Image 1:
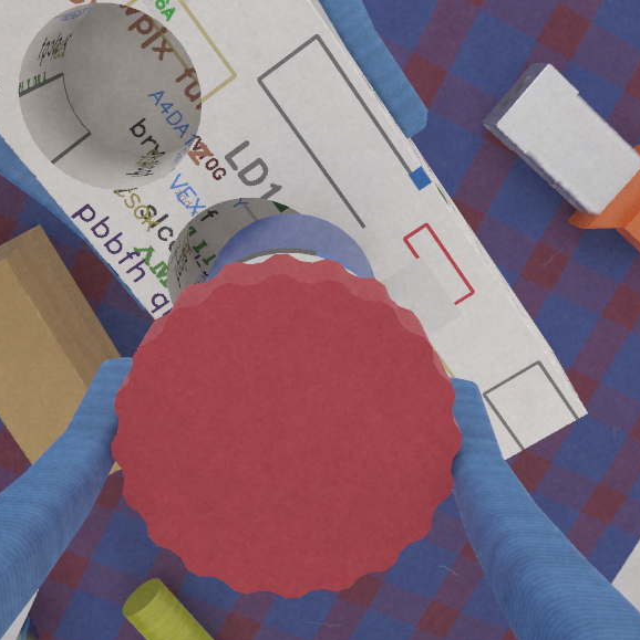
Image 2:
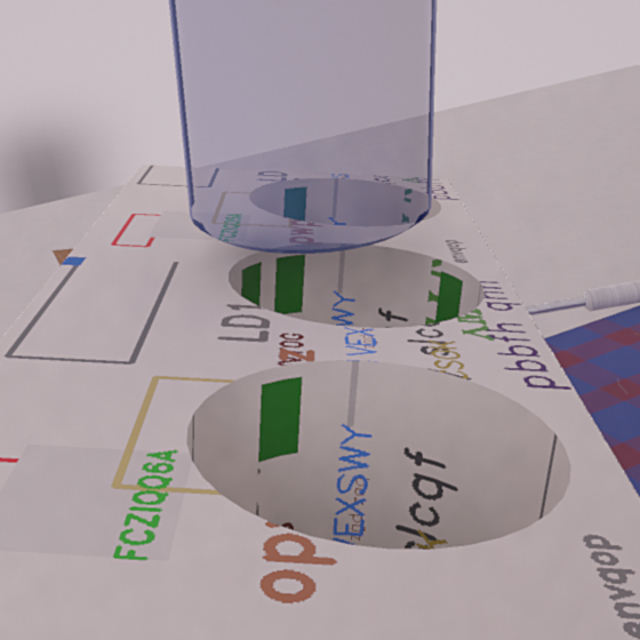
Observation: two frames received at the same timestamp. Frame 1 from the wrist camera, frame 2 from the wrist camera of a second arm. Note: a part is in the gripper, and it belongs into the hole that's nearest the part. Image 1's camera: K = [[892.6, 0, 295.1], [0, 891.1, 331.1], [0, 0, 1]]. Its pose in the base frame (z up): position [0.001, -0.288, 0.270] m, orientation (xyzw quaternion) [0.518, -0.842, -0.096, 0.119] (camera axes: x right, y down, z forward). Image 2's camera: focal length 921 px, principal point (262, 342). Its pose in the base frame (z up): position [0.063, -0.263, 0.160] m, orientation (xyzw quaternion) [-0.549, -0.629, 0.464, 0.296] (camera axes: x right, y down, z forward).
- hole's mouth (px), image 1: (251, 280)
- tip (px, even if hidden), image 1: (291, 296)
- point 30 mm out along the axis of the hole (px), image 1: (234, 355)
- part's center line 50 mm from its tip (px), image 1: (287, 409)
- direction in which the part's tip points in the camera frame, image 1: [0.01, -0.28, 0.96]
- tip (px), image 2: (310, 213)
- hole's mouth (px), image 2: (355, 280)
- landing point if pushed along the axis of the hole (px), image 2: (306, 265)
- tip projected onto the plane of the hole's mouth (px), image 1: (293, 283)

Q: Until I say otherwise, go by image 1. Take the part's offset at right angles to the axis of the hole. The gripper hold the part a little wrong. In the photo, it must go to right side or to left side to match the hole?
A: Left side

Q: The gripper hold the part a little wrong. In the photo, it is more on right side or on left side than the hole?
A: Right side

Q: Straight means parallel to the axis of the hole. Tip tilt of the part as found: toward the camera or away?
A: As found, the tip is tilted 7° away from the camera.

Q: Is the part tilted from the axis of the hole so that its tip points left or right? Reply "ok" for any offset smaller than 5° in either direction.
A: ok

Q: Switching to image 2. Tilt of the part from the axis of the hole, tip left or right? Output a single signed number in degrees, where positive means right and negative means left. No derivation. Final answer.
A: 5

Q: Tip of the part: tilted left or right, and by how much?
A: Right by 5°
